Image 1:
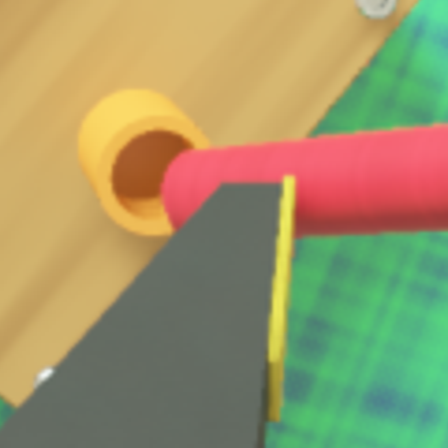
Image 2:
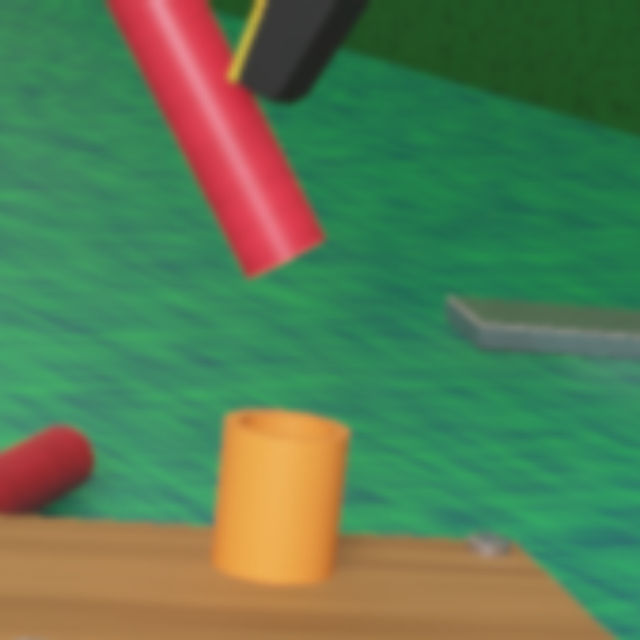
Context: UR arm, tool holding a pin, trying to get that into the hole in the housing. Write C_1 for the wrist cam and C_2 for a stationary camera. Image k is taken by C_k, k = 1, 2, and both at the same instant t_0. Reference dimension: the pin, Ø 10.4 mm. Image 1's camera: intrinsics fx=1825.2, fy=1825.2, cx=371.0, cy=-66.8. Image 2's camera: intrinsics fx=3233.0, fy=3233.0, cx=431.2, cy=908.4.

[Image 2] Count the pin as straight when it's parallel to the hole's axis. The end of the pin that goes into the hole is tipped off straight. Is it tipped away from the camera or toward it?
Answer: toward

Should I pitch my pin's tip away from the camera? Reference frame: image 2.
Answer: Yes.

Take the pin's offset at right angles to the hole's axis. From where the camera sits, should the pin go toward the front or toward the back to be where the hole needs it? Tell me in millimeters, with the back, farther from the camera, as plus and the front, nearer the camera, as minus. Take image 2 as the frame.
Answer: +1.1 mm

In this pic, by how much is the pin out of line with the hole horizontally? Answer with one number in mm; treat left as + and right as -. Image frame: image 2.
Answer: +2.2 mm

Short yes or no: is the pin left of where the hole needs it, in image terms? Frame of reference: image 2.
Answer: Yes

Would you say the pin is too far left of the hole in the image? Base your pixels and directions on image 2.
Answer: Yes

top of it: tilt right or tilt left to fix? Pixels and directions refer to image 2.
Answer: right

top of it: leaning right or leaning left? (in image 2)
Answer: left

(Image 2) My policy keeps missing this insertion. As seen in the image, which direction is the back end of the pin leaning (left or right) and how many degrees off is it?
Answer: Left, 33.5 degrees
